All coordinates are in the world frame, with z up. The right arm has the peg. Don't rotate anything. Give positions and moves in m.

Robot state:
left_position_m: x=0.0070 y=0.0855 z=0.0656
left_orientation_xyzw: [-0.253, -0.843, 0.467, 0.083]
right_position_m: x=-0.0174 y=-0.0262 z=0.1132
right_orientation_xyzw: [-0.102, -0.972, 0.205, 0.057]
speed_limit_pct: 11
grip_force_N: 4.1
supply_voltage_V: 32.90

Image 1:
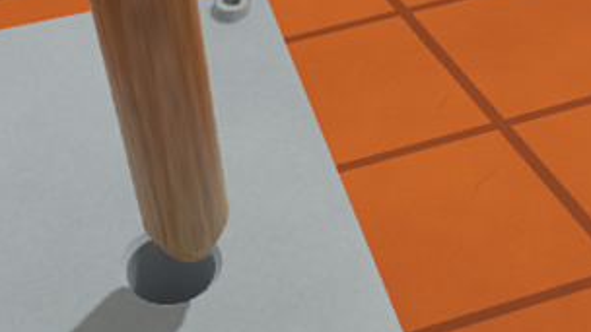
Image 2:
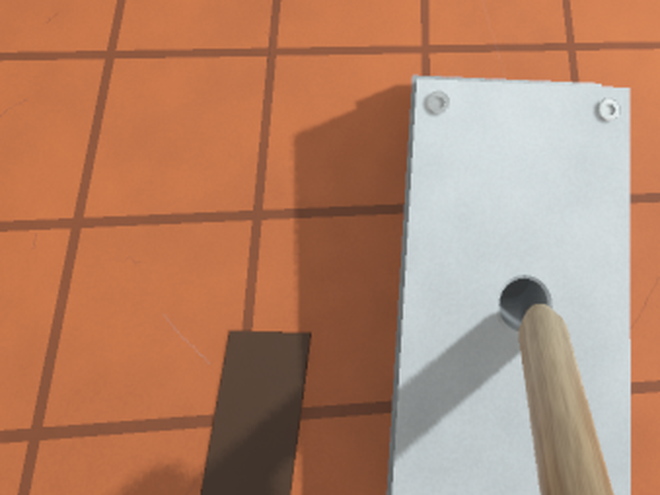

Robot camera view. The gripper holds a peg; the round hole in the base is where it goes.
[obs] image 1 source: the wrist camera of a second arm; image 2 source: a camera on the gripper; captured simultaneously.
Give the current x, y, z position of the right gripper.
x=-0.0174 y=-0.0262 z=0.1132
